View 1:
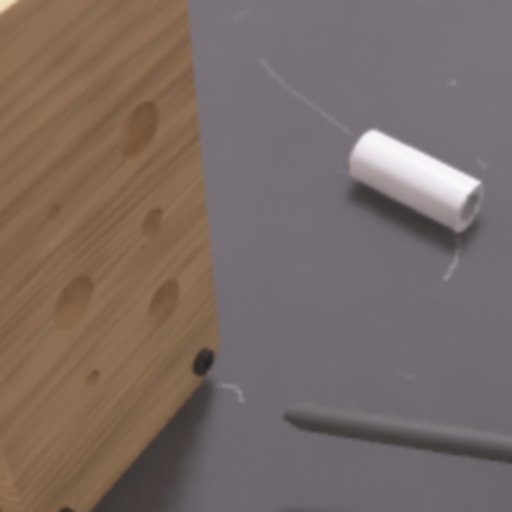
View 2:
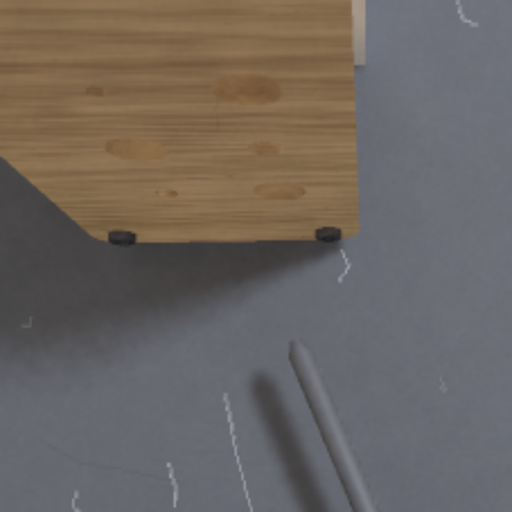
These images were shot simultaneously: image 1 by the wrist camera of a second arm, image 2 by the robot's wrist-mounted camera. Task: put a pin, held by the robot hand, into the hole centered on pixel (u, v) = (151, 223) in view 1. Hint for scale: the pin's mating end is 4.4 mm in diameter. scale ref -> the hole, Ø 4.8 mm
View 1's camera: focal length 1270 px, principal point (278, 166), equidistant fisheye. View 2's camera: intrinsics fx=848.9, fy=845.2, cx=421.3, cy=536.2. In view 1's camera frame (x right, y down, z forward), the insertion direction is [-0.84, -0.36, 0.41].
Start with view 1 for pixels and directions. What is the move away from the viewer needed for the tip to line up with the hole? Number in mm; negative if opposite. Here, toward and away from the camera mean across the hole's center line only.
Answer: -25.2

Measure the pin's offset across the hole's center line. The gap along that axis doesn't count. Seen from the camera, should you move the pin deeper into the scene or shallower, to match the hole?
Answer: Shallower

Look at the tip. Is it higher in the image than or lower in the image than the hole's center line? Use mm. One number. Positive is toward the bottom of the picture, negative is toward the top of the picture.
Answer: 15.8

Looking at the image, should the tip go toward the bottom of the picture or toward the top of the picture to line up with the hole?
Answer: up

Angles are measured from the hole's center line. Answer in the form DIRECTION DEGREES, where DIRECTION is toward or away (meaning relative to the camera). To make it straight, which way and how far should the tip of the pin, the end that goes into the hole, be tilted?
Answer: away 11.7

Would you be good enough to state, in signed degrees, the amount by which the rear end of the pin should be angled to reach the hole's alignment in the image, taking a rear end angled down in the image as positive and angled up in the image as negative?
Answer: +16.7°
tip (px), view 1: (284, 412)
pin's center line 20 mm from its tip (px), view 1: (419, 434)
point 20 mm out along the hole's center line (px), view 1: (274, 281)
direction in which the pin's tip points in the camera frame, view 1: [-0.98, -0.14, 0.17]
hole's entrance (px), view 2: (265, 148)
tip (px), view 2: (294, 340)
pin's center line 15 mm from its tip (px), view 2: (329, 422)
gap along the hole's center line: 20.4 mm
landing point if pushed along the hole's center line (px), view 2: (289, 217)
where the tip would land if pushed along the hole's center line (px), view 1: (173, 355)
